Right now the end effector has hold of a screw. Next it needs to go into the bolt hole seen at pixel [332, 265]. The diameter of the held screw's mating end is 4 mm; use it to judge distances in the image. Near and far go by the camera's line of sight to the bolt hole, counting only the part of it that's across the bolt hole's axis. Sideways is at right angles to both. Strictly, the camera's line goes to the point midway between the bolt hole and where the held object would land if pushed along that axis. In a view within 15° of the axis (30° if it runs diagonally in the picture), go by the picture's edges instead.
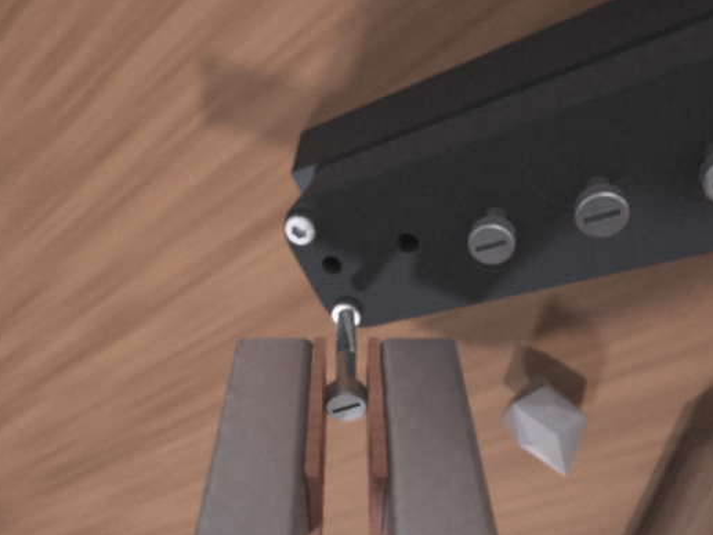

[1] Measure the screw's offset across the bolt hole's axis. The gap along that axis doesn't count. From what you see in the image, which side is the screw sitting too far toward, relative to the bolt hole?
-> The right
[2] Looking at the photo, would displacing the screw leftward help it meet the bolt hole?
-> Yes
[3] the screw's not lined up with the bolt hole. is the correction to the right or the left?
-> to the left
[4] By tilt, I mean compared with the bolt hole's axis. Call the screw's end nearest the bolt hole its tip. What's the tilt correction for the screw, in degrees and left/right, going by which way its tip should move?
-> 16° right
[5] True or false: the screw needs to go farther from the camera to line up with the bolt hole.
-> False
